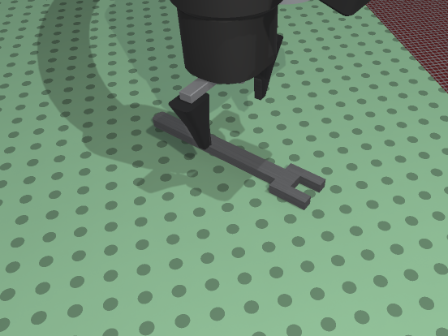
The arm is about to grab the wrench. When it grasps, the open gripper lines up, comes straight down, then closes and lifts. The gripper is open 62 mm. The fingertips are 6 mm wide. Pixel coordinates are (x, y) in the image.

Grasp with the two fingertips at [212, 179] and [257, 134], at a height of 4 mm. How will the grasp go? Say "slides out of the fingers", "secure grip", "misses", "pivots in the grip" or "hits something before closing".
secure grip
